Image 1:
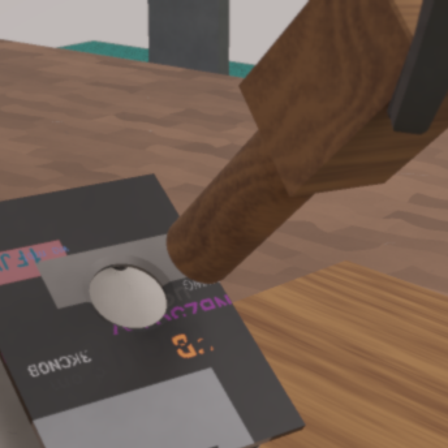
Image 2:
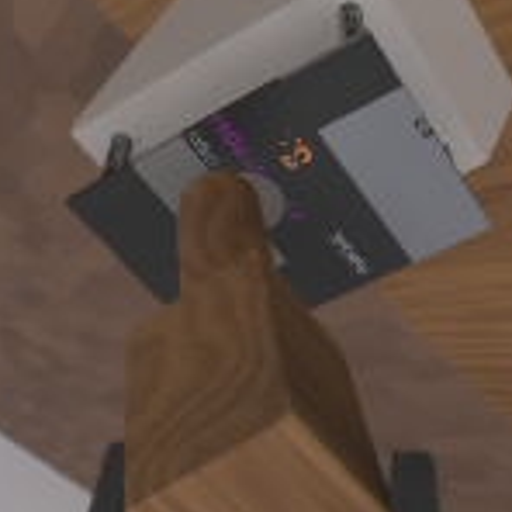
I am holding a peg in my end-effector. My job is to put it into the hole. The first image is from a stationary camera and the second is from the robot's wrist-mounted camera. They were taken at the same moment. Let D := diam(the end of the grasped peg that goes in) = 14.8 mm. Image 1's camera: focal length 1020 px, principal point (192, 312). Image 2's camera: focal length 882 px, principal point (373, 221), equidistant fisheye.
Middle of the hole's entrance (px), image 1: (129, 292)
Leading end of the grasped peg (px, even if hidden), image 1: (195, 254)
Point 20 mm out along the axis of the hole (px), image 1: (154, 228)
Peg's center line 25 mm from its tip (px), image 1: (259, 189)
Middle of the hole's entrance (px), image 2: (243, 209)
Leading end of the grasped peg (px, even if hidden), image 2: (218, 205)
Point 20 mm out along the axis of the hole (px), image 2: (239, 279)
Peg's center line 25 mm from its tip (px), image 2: (228, 277)
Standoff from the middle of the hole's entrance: 11.8 mm
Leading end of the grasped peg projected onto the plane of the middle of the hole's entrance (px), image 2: (222, 166)
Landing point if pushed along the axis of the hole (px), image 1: (179, 289)

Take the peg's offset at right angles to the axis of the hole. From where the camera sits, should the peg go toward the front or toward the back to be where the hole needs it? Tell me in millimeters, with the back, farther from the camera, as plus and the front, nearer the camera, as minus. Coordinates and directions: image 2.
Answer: +9.8 mm

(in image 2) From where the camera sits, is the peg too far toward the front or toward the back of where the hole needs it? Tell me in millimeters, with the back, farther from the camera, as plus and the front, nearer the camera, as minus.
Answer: -9.8 mm

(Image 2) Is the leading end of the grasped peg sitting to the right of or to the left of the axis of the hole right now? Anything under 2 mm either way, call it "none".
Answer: Left

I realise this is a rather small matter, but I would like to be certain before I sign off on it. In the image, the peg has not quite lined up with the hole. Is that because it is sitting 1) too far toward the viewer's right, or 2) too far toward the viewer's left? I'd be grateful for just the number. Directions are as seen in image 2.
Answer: 2

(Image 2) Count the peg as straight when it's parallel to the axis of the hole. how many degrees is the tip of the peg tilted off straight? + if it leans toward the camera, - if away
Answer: -12°

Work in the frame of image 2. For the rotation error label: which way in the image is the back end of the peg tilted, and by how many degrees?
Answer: Right, 6°

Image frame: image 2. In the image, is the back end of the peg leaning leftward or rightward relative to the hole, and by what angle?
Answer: Rightward, 6°

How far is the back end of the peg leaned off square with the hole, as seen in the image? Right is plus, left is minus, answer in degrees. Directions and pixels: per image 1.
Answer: 13°

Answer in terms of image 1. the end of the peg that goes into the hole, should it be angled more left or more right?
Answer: right
